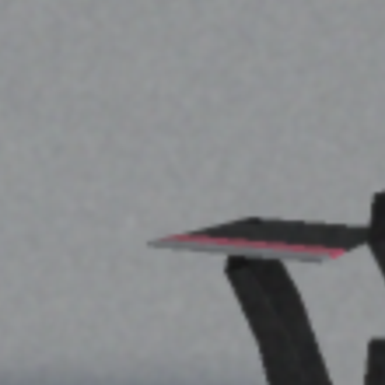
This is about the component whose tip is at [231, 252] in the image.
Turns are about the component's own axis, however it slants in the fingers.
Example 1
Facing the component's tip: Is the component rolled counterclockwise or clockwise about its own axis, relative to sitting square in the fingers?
clockwise

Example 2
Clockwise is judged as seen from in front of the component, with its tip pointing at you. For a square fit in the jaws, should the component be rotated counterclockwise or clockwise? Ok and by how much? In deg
counterclockwise, 16 degrees

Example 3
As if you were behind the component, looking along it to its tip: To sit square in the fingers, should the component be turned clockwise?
yes

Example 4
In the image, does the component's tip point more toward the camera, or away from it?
toward
